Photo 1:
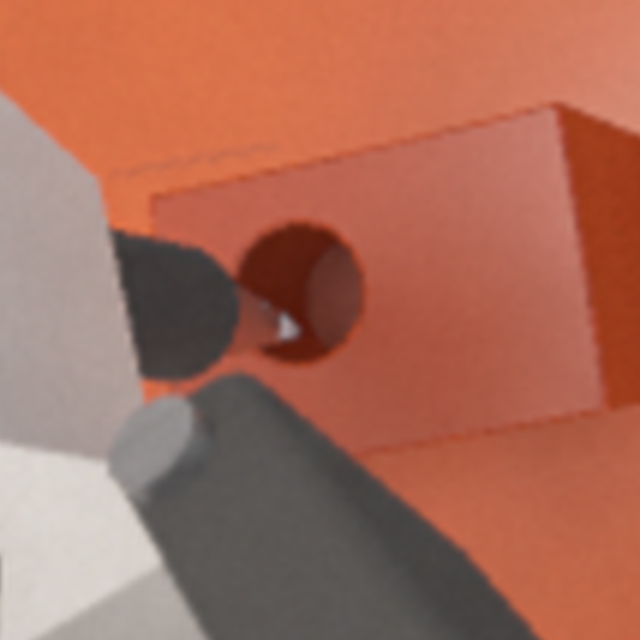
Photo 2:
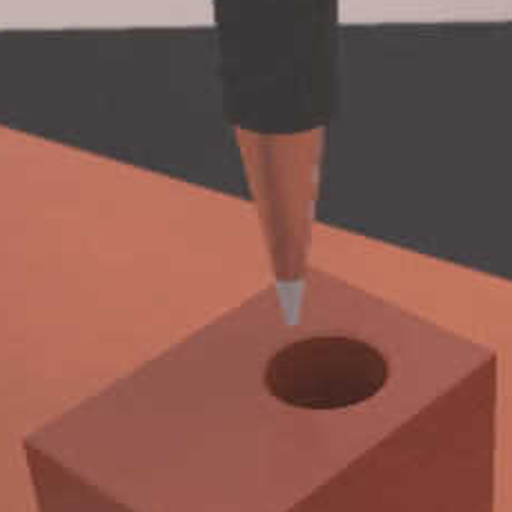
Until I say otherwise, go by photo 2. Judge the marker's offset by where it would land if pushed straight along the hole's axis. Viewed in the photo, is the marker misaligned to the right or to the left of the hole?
Left
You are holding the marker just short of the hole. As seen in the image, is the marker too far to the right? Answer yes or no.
No
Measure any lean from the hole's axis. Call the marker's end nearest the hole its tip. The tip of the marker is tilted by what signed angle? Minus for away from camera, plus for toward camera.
-2°
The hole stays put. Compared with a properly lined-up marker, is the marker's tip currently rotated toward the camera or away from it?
The tip is rotated 2° away from the camera.
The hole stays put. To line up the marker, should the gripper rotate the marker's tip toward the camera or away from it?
Rotate the tip 2° toward the camera.
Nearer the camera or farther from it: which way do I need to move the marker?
Nearer the camera.
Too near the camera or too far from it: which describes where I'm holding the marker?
Too far from it.
